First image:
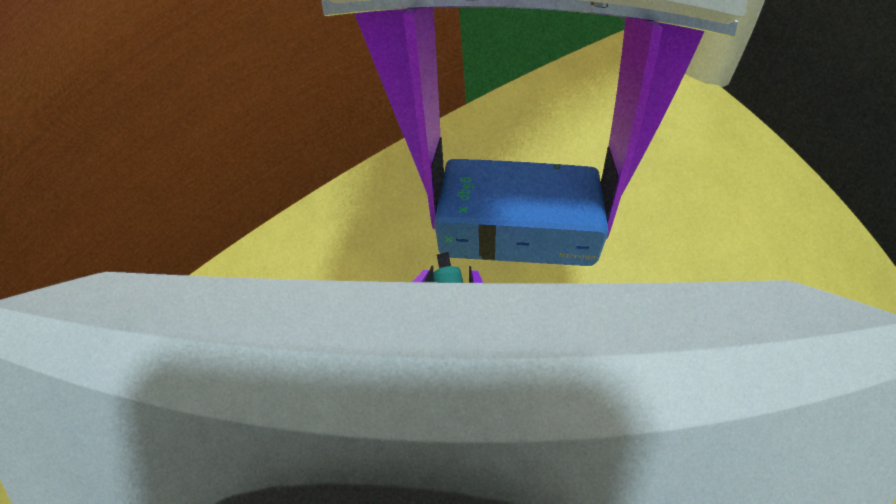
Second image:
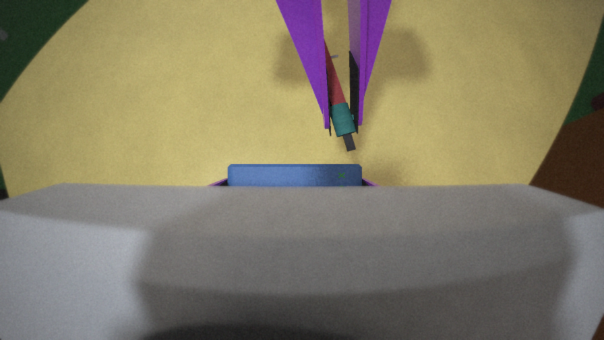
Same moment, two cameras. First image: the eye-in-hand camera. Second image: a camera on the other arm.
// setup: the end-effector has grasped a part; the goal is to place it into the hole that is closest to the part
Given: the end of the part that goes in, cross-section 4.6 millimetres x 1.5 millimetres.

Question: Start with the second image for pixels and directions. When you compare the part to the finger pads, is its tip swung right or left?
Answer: right
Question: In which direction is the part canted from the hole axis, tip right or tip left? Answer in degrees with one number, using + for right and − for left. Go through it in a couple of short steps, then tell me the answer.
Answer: Tip at (351, 150)
30 mm back along its center line: (334, 96)
If it were straight, that would be at (350, 94)
The difference has a component of 15.9 px left
At about 1.88 px/mm, that's 15.9 / 1.88 = 8.5 mm
Its rear end leans asin(8.5 / 30) = 16° that way, so its tip points right
Answer: 16
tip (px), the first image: (442, 254)
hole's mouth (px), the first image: (462, 240)
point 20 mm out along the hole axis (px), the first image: (456, 283)
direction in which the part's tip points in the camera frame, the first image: [-0.16, -0.79, 0.59]
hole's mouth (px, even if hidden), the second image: (338, 164)
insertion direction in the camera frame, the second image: [0.00, 1.00, -0.01]
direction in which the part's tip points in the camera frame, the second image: [0.28, 0.96, -0.02]
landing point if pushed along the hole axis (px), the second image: (351, 164)
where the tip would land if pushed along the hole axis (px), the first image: (445, 239)
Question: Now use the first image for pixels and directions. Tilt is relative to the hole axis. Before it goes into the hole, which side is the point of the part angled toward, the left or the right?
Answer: It's angled toward the left.
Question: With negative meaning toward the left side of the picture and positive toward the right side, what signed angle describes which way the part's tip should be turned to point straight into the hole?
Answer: +16°
